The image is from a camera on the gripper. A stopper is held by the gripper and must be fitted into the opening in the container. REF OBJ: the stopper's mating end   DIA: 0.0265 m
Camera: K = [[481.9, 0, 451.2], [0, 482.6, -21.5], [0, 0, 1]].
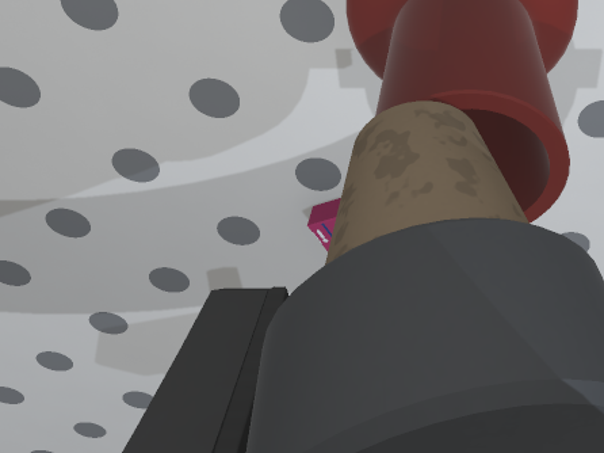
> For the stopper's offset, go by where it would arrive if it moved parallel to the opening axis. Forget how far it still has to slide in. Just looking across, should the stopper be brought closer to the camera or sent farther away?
farther away
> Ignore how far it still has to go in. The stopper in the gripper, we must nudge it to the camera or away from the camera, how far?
Away from the camera, 6.6 mm.
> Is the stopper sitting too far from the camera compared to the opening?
No
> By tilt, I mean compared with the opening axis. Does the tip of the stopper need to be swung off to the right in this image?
Yes.
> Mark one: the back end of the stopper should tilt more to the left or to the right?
left
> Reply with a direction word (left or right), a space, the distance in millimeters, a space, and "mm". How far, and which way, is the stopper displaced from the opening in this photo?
left 8.3 mm
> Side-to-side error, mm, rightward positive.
-8.3 mm
